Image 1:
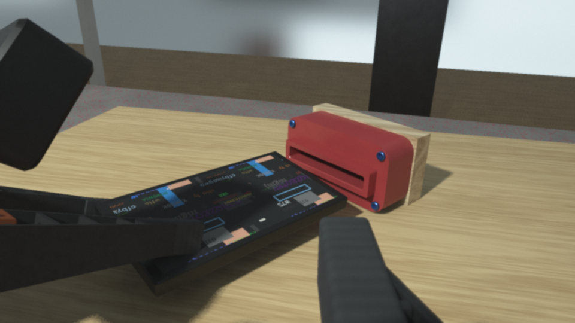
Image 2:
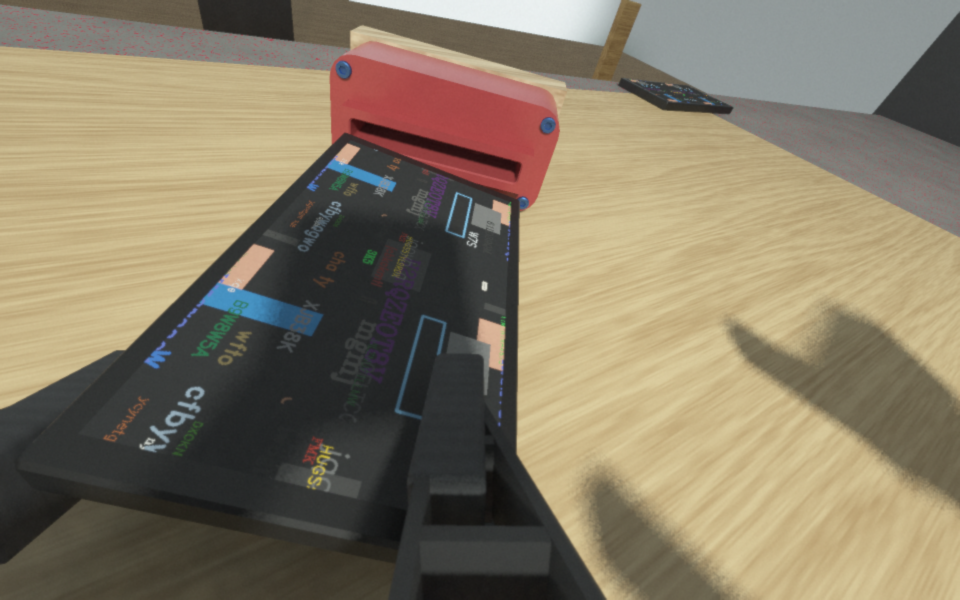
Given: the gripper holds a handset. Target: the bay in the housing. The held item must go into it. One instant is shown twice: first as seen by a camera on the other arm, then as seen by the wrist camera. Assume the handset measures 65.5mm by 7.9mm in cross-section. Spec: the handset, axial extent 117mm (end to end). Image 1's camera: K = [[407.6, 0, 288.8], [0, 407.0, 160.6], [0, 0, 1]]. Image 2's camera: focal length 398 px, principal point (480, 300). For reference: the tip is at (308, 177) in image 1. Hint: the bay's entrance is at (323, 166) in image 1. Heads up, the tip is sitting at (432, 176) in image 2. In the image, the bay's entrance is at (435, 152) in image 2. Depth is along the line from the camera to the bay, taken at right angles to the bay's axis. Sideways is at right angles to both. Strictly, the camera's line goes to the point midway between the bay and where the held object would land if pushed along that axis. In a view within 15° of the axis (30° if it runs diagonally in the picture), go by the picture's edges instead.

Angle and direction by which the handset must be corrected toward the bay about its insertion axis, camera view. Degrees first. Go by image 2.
8° counterclockwise

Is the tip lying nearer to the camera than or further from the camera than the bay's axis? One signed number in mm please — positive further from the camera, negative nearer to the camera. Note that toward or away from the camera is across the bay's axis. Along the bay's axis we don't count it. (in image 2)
1.7

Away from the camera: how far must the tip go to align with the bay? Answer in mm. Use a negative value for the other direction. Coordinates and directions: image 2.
-1.7

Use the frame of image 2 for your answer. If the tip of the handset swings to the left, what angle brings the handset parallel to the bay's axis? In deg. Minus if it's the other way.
-1

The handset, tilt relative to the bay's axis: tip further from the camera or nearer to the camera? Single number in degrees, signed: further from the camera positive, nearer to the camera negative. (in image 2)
1

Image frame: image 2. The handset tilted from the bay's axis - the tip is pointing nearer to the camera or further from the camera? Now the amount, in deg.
Further, 1 degree

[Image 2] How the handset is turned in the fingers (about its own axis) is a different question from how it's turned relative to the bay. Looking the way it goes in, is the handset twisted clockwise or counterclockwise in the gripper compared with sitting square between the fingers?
It's twisted clockwise in the gripper.

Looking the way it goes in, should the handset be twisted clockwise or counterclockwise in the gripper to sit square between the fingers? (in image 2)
It should be twisted counterclockwise in the gripper.
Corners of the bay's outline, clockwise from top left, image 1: (289, 145), (363, 177), (362, 190), (289, 157)
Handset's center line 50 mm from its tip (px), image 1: (243, 200)
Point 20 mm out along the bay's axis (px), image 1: (300, 174)
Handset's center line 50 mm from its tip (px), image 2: (400, 255)
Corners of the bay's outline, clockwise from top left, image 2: (349, 118), (522, 163), (515, 184), (349, 141)
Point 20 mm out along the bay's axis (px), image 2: (425, 174)
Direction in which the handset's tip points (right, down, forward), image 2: [0.08, -0.65, 0.75]
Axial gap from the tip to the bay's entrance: 15.3 mm
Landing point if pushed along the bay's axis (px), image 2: (440, 159)
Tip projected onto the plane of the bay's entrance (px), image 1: (325, 170)

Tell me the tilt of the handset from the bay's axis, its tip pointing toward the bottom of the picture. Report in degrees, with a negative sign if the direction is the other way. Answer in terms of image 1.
0

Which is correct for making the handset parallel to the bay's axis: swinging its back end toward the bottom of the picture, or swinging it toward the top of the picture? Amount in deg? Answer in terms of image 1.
0 degrees

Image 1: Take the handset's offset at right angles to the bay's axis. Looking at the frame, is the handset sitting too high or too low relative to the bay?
Too low

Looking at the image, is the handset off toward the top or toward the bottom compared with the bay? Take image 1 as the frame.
It's off toward the bottom of the image.
